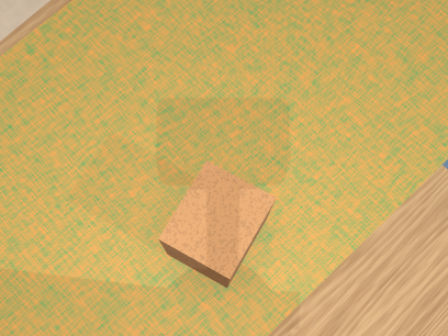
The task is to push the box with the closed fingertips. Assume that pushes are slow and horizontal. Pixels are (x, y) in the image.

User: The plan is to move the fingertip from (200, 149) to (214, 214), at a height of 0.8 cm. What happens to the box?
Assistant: It slides along with almost no turn.
